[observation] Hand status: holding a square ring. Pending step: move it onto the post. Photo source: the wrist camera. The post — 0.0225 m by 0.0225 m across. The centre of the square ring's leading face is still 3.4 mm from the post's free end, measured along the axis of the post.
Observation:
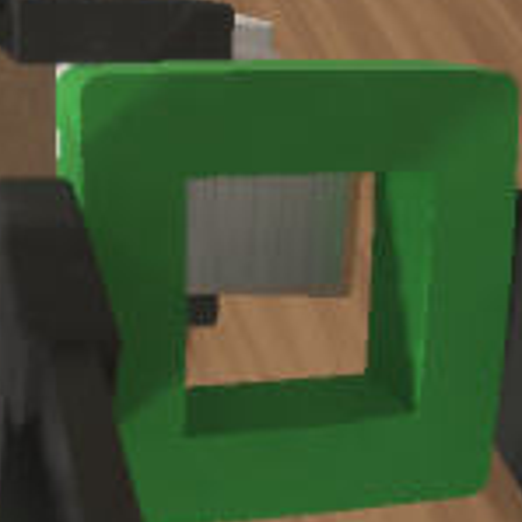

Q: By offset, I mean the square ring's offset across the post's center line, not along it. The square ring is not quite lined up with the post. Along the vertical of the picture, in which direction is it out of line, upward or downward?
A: Downward

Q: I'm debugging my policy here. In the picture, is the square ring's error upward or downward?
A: Downward

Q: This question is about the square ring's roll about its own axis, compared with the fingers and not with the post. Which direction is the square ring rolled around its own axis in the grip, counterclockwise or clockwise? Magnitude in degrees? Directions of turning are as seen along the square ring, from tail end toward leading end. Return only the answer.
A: Counterclockwise, 3°

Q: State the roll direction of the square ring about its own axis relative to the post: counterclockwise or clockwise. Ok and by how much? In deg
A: Counterclockwise, 3°

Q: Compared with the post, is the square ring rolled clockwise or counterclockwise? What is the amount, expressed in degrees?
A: Counterclockwise, 3°

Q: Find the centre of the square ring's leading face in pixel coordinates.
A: [265, 269]

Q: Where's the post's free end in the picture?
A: [262, 193]

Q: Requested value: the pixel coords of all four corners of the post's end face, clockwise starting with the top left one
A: [176, 98], [354, 107], [340, 284], [167, 280]

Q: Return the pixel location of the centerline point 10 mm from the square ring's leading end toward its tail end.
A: [299, 295]

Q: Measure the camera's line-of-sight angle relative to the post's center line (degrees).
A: 17°

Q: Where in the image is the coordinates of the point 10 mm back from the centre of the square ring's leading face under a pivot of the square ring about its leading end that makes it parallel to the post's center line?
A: [289, 298]

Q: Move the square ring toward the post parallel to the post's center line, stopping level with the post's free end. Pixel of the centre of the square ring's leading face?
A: [257, 261]
